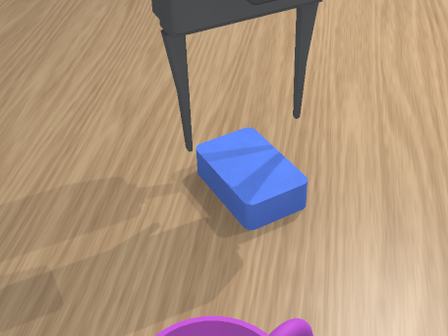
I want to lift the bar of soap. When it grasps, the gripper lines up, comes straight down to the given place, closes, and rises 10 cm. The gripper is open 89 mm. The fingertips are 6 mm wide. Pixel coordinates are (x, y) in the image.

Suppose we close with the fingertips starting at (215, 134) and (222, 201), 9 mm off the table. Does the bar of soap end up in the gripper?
No
